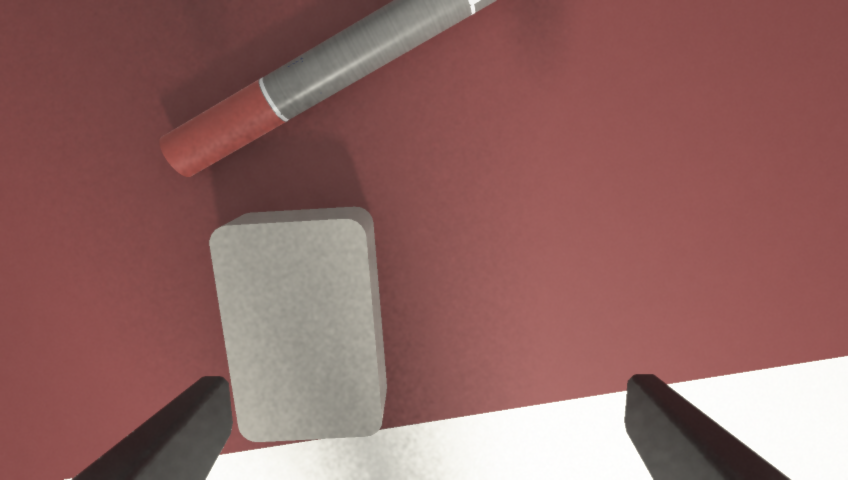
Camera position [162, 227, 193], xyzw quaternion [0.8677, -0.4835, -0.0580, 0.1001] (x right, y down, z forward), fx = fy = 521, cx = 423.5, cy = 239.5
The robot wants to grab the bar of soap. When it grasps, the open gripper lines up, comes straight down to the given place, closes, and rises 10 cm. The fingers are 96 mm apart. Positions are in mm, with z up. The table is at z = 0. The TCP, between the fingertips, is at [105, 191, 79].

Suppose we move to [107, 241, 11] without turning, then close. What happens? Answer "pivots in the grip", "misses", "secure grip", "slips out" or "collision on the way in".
secure grip

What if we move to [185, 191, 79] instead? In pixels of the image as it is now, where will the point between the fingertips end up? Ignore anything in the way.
[626, 113]

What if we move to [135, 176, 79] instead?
[550, 335]

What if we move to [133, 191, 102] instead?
[504, 356]

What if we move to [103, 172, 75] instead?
[485, 436]
